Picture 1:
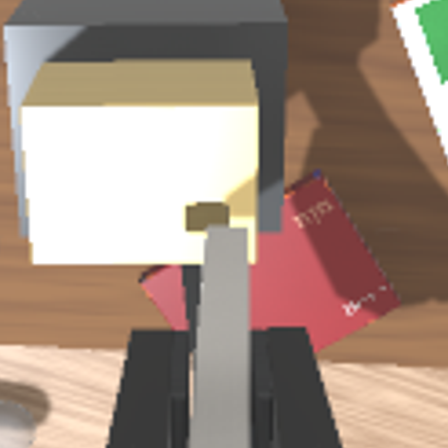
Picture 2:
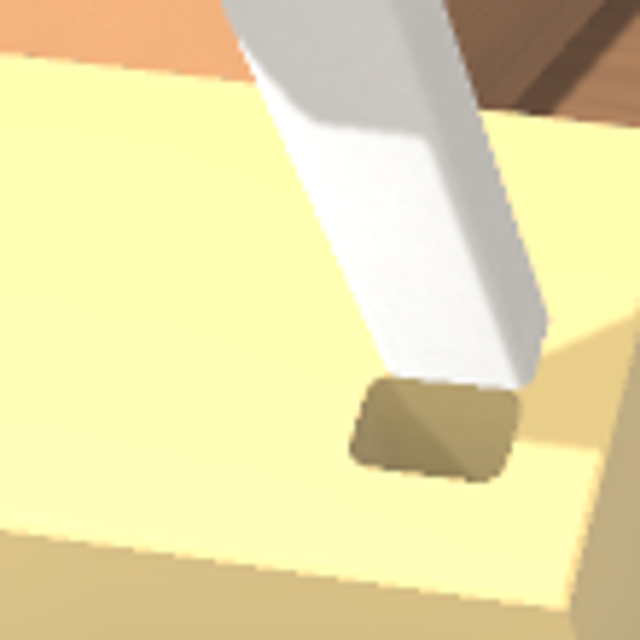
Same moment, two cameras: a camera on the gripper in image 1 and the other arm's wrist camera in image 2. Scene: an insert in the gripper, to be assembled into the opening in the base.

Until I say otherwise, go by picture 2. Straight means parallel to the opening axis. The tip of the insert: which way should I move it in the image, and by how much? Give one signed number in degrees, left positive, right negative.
2°

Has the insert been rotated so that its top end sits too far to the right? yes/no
no

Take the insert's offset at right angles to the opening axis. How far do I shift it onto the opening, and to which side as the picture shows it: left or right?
3.3 mm to the left

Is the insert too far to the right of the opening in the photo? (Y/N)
Y

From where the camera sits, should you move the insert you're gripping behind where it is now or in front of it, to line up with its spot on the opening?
Behind
